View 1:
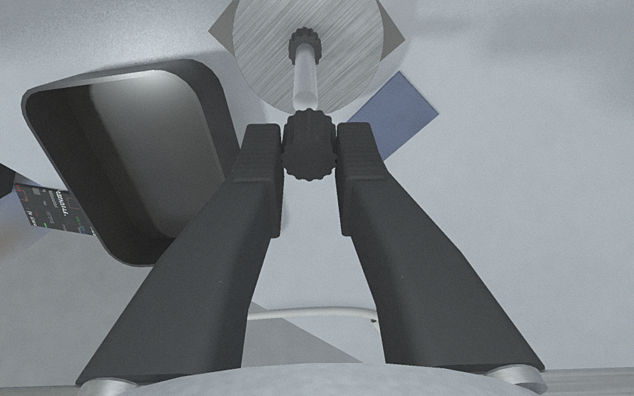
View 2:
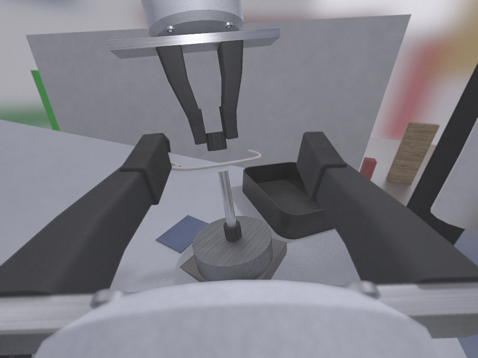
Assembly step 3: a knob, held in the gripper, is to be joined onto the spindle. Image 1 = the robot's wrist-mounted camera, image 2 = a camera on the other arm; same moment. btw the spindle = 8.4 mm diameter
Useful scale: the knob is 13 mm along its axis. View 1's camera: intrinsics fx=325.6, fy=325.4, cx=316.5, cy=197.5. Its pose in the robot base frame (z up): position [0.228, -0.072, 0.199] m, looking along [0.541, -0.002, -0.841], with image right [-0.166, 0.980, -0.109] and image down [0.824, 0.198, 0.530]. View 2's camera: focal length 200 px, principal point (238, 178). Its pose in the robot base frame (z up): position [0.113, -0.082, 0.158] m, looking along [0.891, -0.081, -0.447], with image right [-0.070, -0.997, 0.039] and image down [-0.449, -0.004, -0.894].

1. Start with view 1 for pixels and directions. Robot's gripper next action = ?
Swing the knob's tail end 2° right and 6° towards the camera, pivoting on its leading end. Move the knob 1.3 mm left and 0.9 mm towards the camera. Then guide it straight on.

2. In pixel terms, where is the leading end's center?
(309, 130)

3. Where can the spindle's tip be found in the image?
(305, 103)

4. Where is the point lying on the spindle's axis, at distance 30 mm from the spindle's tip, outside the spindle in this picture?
(305, 153)

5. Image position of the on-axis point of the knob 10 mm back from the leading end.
(309, 152)

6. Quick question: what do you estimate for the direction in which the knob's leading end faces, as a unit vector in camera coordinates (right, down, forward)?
[0.01, -0.74, 0.68]

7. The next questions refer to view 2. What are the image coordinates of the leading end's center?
(217, 149)

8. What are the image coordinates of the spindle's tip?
(222, 169)

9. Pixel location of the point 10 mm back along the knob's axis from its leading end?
(215, 136)

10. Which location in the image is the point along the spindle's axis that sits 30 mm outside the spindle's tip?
(216, 132)

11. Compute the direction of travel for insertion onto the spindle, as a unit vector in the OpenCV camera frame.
[0.13, 0.93, 0.34]

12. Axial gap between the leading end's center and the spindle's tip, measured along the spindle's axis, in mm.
16.8 mm

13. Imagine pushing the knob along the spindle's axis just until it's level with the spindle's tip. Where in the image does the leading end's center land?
(220, 169)

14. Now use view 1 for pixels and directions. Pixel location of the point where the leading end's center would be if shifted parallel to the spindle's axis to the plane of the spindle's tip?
(309, 105)
